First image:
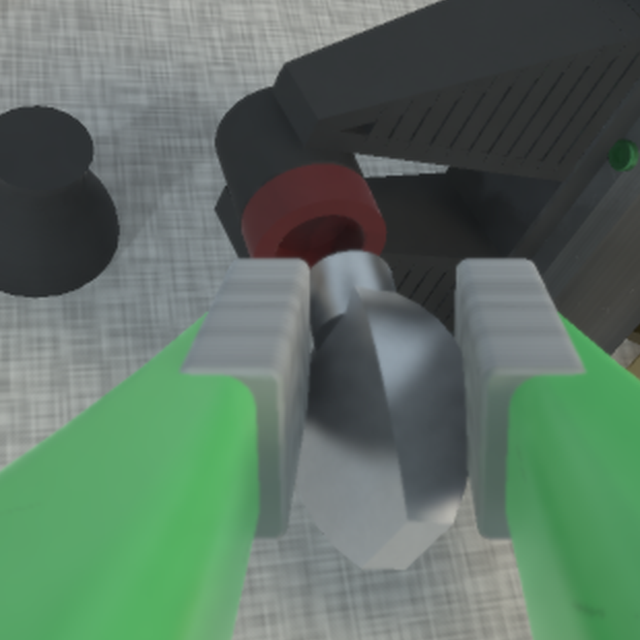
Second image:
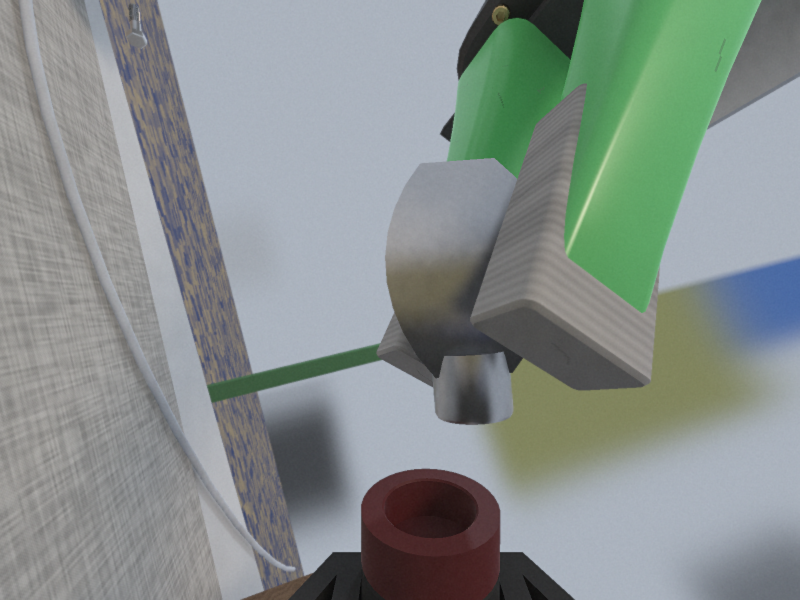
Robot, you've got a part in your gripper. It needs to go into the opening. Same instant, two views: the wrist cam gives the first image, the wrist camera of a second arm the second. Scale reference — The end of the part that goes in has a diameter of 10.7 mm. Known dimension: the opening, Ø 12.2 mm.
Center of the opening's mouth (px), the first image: (321, 249)
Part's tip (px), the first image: (346, 278)
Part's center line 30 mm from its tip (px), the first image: (396, 503)
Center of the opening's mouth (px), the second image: (429, 504)
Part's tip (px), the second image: (473, 413)
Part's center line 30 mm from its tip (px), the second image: (457, 200)
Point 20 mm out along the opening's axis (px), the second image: (430, 356)
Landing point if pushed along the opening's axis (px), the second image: (472, 491)
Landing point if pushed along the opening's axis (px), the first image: (321, 213)
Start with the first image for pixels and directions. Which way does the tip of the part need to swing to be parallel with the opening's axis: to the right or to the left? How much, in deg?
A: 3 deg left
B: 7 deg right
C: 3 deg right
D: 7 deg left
D
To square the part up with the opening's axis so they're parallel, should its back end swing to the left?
No
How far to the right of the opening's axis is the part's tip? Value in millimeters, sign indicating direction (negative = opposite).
1.7
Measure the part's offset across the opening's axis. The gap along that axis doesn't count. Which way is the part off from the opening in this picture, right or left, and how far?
Right, 1.7 mm
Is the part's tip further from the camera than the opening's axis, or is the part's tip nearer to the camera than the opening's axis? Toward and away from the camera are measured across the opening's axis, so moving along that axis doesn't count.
Nearer
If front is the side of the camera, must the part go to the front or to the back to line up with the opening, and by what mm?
To the back, 6.7 mm.
